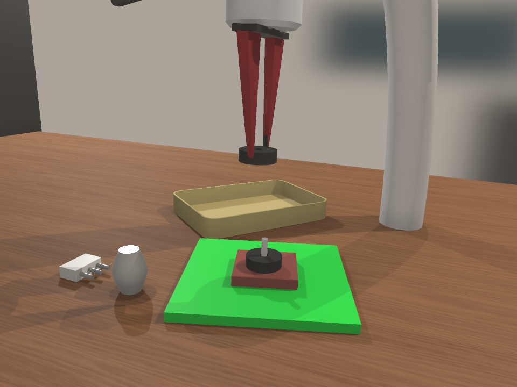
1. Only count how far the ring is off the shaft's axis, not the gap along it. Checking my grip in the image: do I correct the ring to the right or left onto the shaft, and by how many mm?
Right, 10.6 mm
